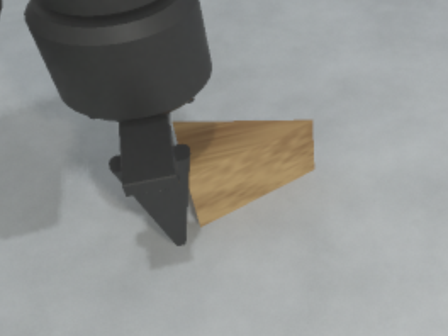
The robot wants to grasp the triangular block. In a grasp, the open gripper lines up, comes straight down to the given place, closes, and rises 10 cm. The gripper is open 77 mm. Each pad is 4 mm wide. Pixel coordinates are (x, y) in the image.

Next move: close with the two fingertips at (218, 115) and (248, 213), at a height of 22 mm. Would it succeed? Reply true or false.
true
